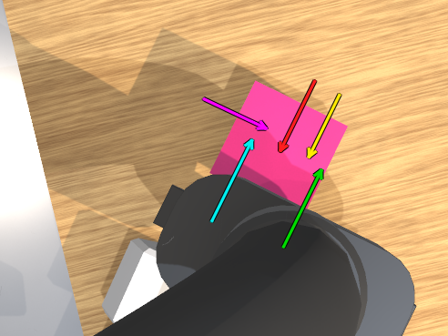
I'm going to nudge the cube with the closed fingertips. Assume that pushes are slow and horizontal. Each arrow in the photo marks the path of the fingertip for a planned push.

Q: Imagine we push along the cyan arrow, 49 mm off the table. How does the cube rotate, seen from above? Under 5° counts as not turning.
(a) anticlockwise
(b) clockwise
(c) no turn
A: b
